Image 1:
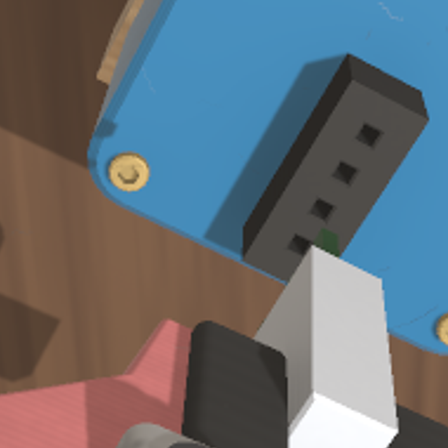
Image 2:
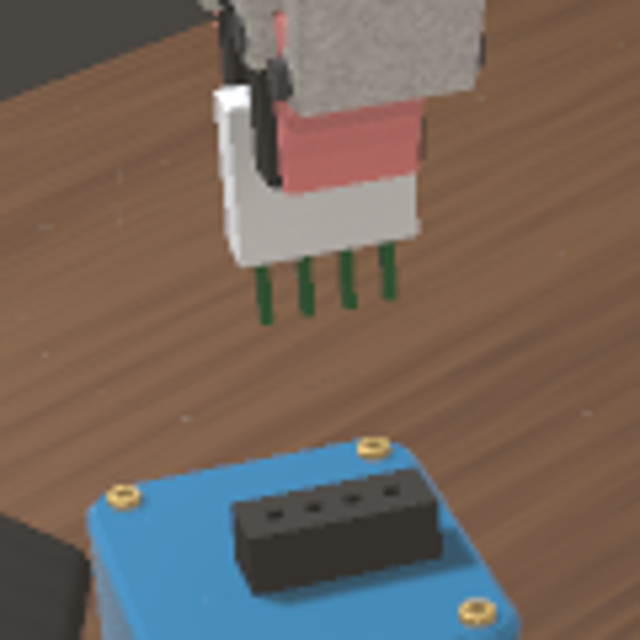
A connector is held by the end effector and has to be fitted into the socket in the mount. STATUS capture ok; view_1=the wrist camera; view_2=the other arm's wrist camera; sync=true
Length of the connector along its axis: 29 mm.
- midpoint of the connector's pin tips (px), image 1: (282, 306)
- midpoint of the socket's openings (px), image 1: (332, 192)
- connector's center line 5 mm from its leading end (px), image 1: (281, 337)
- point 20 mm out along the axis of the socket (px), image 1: (341, 284)
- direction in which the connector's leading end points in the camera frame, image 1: [0.02, -0.45, 0.89]
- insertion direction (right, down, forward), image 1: [-0.01, -0.47, 0.88]
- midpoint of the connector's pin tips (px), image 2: (328, 310)
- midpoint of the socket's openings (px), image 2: (334, 502)
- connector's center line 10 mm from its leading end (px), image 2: (323, 234)
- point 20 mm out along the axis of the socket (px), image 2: (323, 360)
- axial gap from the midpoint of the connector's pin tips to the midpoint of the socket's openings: 30 mm
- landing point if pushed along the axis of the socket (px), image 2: (345, 528)
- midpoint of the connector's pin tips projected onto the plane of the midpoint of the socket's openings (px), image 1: (280, 162)

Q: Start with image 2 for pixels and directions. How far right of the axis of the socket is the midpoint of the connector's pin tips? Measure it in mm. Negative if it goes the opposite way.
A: +1

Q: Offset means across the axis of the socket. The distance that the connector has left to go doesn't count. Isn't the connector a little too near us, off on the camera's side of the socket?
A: Yes

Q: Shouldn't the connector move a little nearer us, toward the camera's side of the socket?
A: No
